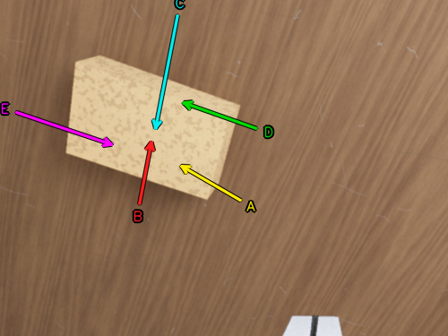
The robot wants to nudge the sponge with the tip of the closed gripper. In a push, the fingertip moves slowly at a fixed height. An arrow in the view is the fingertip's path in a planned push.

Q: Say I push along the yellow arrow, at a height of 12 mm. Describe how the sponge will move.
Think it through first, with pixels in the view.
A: The push goes from (240, 200) to (181, 166).
In the view, it goes mostly left.
The center of mass is at (154, 128).
The push's line passes below the center of mass.
Pushing left, below the center of mass, turns it clockwise.
Answer: It slides, and turns clockwise by about 10° (seen from above).
